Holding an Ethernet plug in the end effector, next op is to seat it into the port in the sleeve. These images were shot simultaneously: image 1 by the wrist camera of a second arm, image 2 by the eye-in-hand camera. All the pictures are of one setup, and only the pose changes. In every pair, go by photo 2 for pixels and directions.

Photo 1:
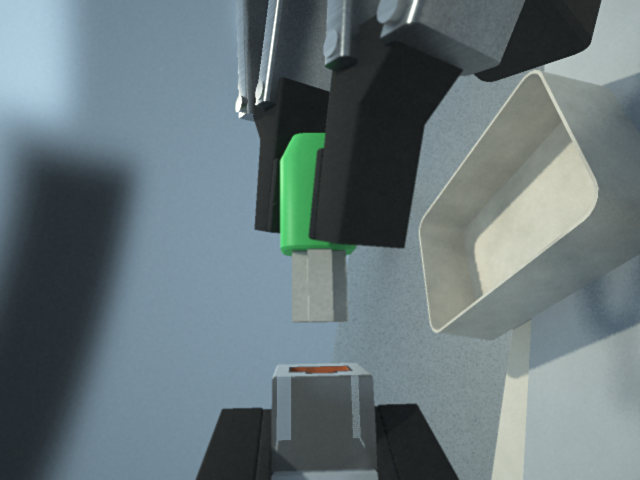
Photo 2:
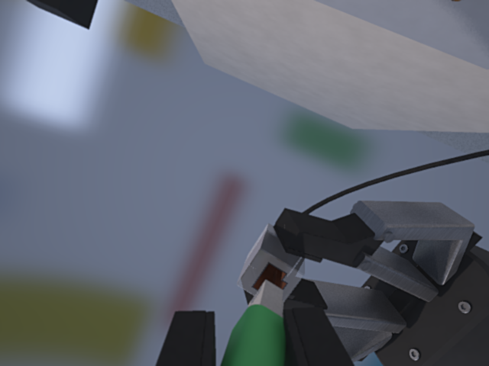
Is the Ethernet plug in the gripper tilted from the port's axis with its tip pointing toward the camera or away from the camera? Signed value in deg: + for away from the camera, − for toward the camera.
0
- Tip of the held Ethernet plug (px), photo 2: (265, 296)
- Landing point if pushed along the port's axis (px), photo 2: (269, 280)

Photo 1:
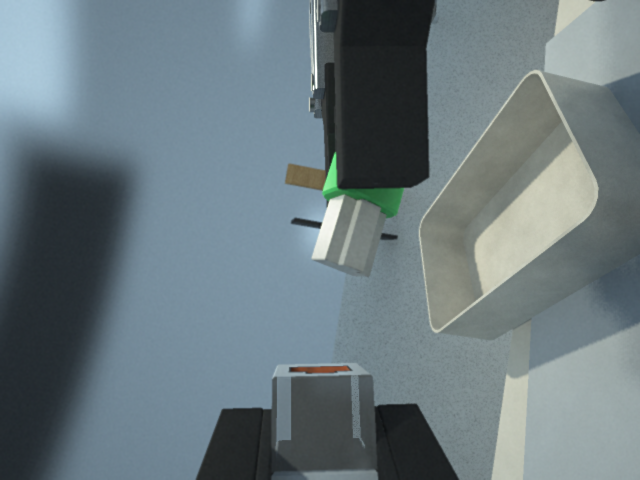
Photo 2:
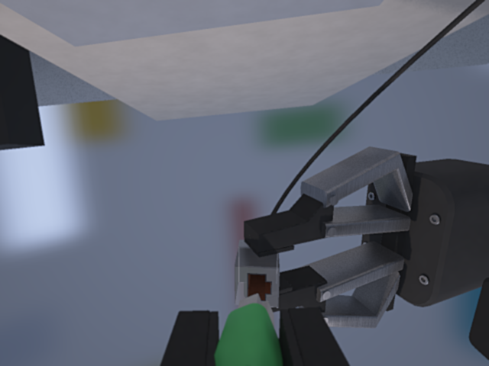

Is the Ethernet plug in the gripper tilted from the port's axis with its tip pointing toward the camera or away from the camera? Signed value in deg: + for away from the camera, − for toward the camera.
18
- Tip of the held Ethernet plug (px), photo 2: (255, 313)
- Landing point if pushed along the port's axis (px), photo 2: (257, 276)
